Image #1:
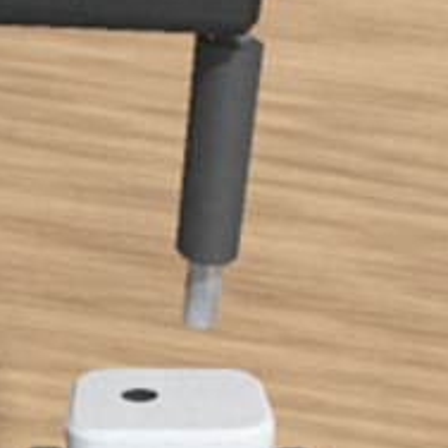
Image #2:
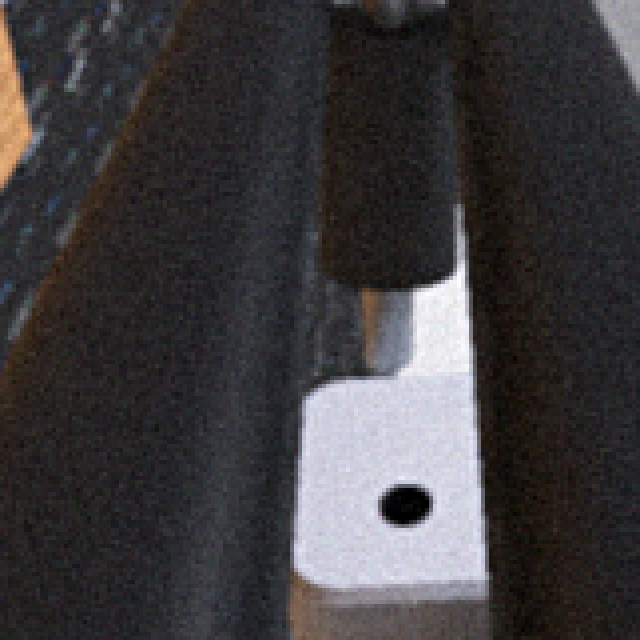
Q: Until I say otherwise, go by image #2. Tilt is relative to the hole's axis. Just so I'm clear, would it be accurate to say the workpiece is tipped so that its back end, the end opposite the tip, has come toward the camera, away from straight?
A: No
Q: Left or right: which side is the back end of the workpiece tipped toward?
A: Right
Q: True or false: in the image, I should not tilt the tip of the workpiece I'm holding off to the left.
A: True
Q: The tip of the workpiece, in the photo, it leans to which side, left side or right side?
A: left
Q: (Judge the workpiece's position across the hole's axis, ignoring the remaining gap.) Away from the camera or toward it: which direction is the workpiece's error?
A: Away from the camera.
